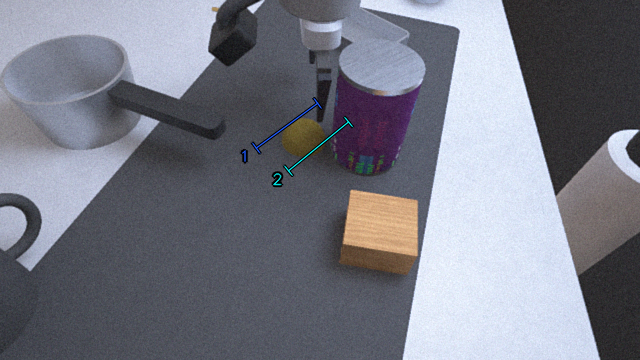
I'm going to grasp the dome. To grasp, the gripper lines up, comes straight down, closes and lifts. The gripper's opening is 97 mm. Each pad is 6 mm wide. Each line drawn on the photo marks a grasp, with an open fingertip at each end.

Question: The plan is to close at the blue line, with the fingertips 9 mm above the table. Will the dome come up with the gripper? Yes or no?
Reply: No
